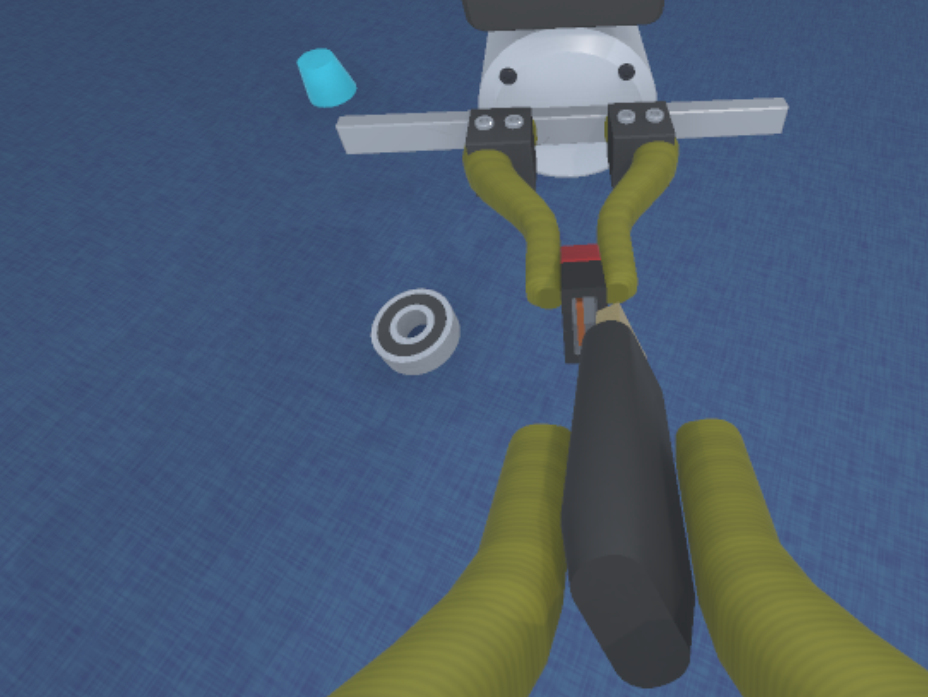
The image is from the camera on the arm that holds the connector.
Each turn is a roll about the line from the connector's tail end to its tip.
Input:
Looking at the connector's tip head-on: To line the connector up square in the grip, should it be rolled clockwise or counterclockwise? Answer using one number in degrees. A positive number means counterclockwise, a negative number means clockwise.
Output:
23
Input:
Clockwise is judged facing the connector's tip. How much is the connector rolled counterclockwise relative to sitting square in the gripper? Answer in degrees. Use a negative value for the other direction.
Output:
-23
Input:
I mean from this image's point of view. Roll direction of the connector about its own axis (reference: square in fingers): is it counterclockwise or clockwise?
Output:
counterclockwise
